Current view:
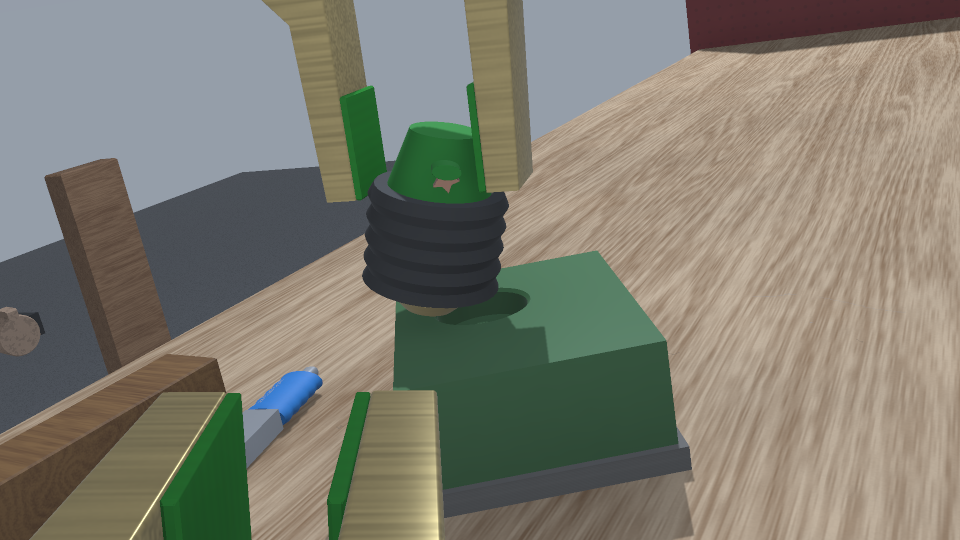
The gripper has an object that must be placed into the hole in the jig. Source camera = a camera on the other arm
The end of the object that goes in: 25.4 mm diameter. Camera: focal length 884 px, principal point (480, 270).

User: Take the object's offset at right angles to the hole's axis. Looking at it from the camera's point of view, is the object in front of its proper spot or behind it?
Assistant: behind
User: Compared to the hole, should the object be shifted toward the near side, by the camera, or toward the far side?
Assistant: Toward the near side, 2.6 mm.
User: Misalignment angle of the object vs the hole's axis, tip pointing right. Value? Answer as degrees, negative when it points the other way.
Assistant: -16
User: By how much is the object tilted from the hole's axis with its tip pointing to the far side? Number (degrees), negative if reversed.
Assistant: 6
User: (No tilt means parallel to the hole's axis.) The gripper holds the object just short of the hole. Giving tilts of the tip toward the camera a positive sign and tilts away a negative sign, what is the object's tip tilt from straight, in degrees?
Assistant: -6°
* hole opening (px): (481, 305)
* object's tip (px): (428, 305)
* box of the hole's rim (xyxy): [436, 289, 526, 323]
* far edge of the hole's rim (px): (477, 291)
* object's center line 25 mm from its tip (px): (435, 226)
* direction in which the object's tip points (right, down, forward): [-0.11, 0.92, 0.37]
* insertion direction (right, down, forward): [0.17, 0.94, 0.30]
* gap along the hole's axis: 2.3 mm
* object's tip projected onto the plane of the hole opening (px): (429, 312)
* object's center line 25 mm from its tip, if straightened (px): (412, 224)
